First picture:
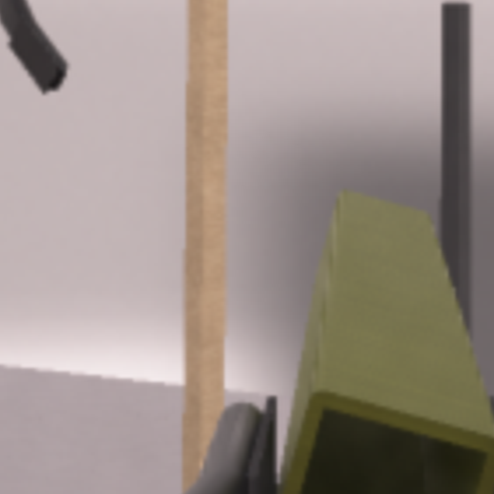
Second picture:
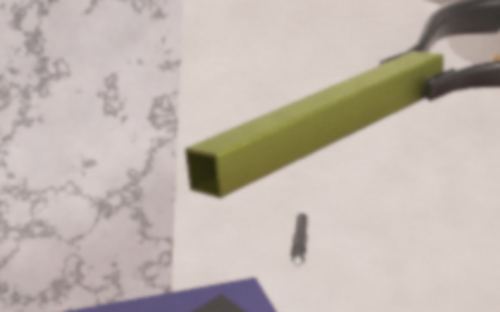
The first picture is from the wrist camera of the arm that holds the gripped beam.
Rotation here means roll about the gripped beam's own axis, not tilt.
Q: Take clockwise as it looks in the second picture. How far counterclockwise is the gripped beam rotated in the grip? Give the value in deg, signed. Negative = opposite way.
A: 15
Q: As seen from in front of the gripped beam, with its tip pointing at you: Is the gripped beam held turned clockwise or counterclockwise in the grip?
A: counterclockwise
